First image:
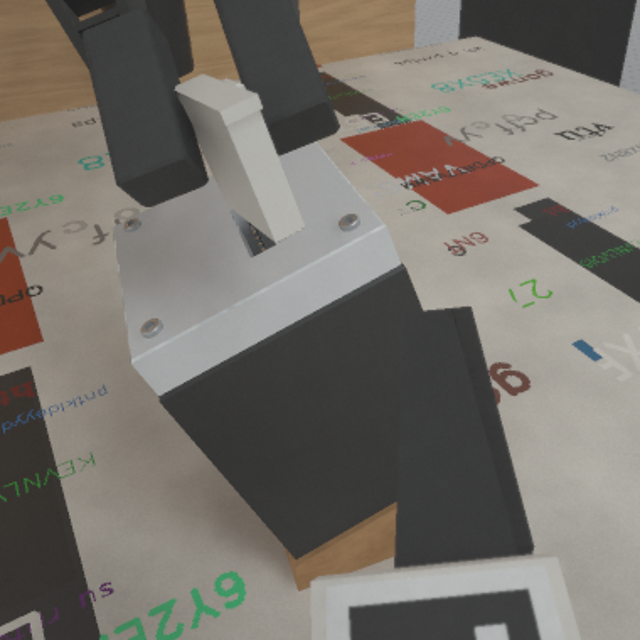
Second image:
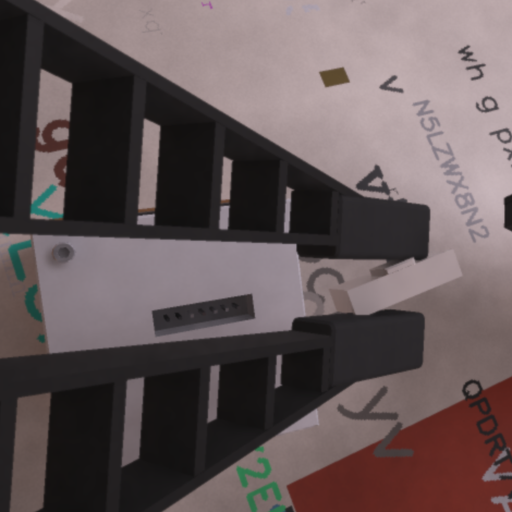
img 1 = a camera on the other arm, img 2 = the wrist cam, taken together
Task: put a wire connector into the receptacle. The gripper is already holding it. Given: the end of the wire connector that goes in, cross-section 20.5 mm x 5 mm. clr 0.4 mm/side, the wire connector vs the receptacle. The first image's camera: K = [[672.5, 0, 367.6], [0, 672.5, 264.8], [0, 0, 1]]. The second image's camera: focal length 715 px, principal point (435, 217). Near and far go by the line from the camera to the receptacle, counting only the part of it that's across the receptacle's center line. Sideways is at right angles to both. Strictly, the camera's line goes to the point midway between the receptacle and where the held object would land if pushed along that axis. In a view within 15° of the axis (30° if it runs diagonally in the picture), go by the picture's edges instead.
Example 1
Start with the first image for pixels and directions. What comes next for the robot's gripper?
Swing the wire connector's back end 5° left and 5° towards the camera, pivoting on its leading end. Turn it 12° clockwise, as seen from its back end. Move the wire connector 2.8 mm left and 33.1 mm away from the camera. Then push it straight in.

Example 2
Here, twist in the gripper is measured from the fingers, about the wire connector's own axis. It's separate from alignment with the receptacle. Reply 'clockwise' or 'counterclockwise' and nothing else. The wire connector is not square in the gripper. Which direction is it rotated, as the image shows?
counterclockwise

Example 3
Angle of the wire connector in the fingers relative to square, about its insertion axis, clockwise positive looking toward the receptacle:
-23°

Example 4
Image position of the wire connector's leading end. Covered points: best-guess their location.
(263, 216)

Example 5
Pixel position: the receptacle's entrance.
(251, 227)

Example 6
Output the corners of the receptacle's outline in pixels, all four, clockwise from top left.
(229, 211), (252, 199), (276, 244), (250, 258)

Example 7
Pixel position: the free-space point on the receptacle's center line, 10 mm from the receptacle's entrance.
(230, 190)

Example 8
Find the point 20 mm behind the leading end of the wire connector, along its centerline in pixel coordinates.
(213, 96)

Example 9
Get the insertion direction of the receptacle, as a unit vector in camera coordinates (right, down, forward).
[0.32, 0.72, 0.62]

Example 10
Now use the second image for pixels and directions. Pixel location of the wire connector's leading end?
(377, 282)

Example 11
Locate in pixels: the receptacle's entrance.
(205, 314)

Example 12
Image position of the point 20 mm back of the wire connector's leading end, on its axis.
(405, 283)

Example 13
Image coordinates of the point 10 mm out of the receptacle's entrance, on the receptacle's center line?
(212, 320)

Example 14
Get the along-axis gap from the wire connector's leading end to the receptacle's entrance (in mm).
20.4 mm

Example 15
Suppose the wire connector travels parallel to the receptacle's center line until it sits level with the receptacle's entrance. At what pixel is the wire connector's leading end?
(345, 274)

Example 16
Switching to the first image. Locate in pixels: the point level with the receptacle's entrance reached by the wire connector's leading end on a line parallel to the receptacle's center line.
(312, 304)

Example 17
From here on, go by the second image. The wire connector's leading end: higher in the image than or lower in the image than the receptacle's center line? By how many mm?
Higher, 7.6 mm

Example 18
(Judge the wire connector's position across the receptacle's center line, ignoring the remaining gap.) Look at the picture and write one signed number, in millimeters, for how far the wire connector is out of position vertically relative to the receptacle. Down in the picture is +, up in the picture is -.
-7.6 mm
